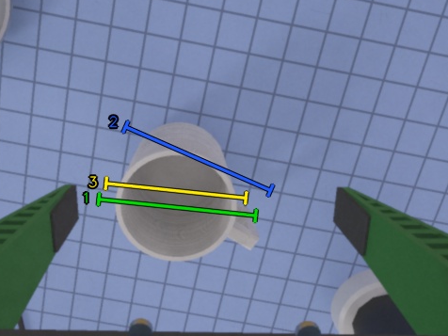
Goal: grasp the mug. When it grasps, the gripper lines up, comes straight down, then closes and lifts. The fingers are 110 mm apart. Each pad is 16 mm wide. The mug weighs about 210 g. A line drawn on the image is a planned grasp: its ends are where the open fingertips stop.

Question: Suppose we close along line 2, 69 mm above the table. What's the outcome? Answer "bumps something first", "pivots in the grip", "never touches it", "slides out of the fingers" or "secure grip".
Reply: slides out of the fingers
